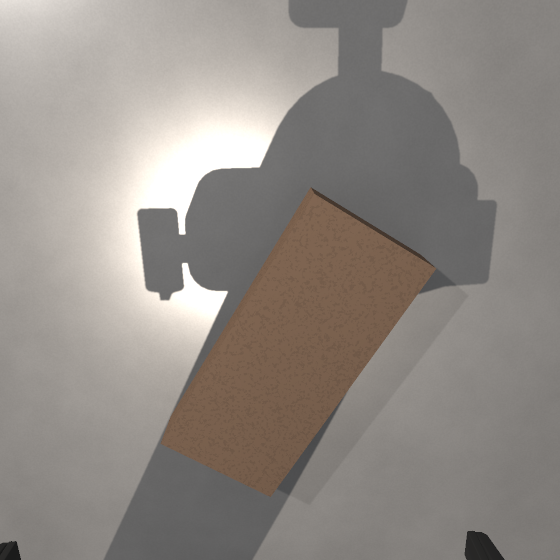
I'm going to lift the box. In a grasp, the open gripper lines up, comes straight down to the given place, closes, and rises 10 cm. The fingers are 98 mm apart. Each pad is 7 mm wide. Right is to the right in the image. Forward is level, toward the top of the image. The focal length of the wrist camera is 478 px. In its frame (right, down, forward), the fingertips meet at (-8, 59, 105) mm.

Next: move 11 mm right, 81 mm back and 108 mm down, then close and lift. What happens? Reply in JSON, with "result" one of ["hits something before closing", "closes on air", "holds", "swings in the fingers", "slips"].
{"result": "closes on air"}

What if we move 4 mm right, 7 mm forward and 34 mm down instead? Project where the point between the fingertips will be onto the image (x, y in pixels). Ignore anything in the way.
(265, 429)

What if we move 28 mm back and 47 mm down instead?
(254, 496)

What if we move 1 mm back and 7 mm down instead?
(244, 525)
